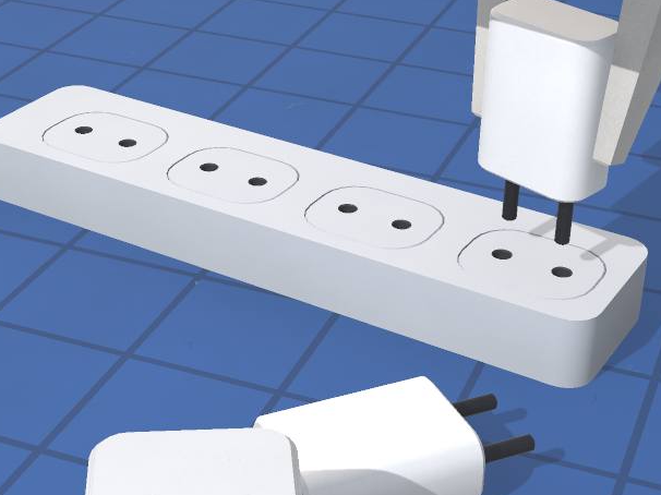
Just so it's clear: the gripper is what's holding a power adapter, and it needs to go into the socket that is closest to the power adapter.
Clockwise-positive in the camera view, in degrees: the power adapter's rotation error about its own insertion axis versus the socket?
14°
